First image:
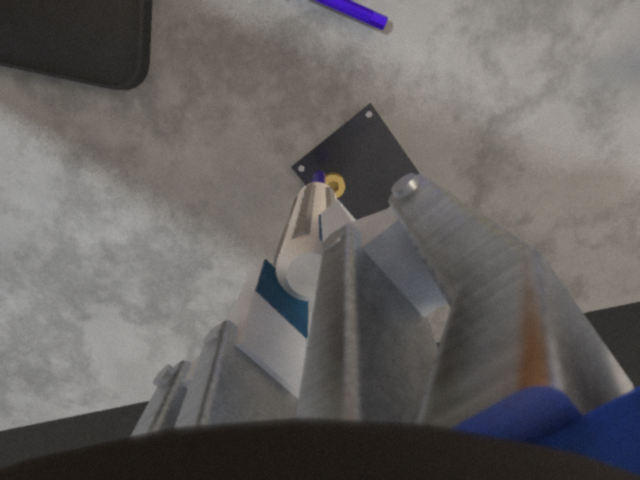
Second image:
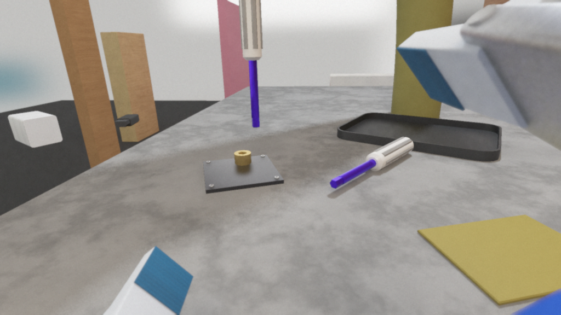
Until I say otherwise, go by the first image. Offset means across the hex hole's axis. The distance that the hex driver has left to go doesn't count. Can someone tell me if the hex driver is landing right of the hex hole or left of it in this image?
It's landing left of it.
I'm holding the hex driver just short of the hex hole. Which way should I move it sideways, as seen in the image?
Right.
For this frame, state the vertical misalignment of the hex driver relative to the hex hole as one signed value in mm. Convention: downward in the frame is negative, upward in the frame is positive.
+12.2 mm
